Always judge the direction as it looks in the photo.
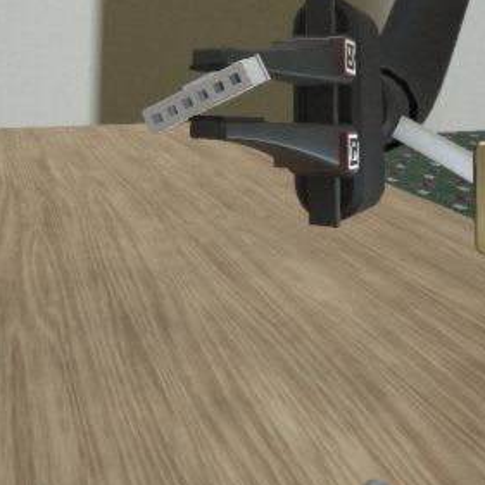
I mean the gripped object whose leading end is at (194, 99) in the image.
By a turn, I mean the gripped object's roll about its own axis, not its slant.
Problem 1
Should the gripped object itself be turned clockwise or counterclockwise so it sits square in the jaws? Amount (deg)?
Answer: 24° clockwise
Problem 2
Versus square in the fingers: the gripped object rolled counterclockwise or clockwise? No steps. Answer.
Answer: Counterclockwise
